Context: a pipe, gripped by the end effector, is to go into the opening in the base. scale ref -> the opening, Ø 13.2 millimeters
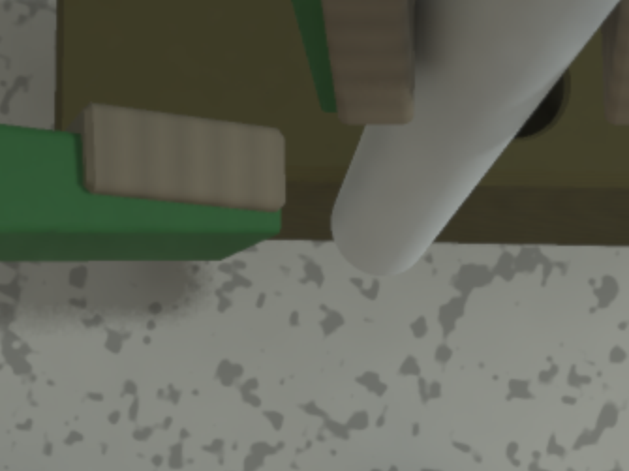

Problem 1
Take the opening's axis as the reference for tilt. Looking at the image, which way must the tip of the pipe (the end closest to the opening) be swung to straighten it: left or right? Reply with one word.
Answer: right
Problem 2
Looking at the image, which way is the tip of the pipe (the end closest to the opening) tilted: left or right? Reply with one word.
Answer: left
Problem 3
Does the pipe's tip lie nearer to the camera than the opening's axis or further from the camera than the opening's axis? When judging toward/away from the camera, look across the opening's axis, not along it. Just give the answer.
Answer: nearer
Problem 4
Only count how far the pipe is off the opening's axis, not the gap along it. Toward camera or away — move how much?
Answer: 18 mm away from the camera.
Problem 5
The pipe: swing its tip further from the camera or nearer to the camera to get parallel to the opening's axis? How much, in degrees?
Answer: 5° nearer
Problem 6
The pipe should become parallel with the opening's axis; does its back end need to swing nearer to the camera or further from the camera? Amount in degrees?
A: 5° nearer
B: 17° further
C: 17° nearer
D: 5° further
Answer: D
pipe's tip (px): (380, 225)
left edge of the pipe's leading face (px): (331, 226)
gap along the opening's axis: 2 mm
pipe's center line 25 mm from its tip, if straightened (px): (363, 151)
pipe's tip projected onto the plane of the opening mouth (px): (381, 229)
